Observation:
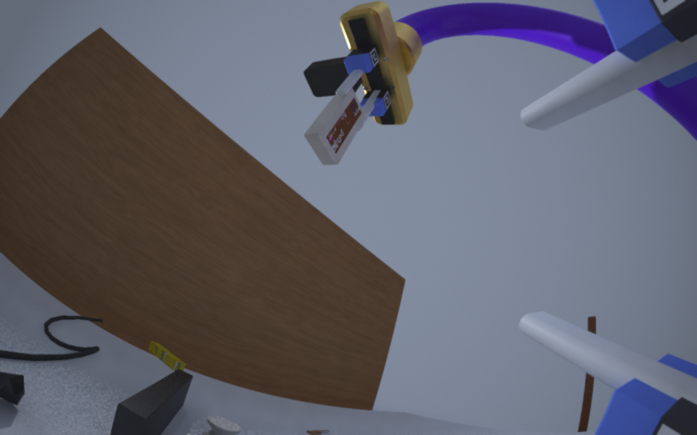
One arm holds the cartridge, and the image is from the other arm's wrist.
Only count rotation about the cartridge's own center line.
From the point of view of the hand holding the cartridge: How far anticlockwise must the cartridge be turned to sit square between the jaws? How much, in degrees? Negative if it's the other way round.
+6.0

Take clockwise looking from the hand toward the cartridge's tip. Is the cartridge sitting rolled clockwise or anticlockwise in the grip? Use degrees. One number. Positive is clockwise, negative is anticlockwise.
+6.0

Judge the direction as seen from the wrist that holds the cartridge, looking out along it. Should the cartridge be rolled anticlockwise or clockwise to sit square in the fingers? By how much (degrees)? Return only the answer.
6.0° anticlockwise

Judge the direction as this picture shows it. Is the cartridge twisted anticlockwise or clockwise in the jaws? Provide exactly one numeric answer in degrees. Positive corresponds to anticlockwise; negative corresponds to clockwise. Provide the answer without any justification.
+6.0
